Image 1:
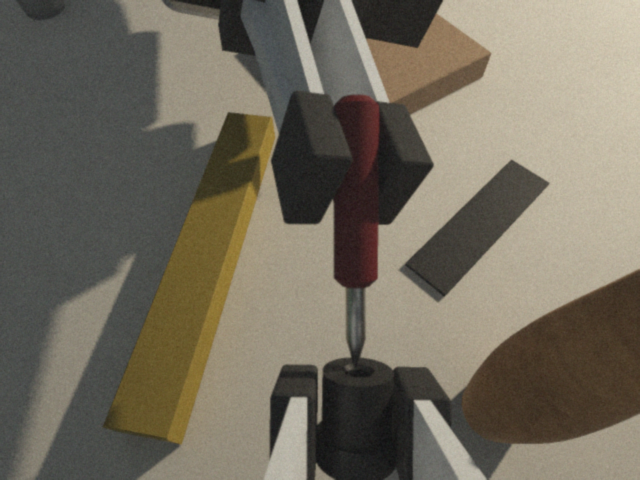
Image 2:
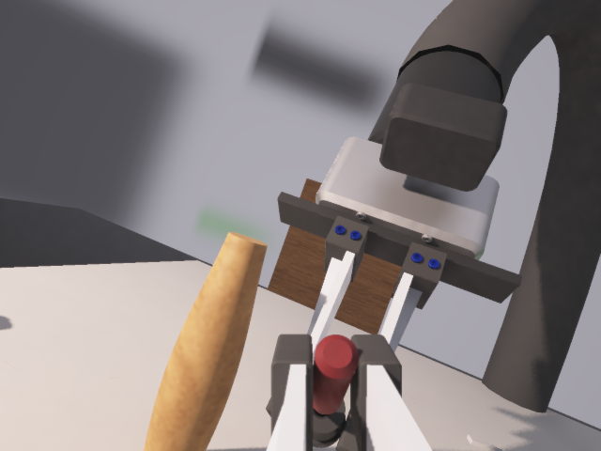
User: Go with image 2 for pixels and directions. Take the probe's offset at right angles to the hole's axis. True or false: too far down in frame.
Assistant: True

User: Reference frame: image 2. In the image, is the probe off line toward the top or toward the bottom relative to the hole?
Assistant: Toward the bottom

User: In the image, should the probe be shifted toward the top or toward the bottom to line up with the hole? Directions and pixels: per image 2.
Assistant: Toward the top
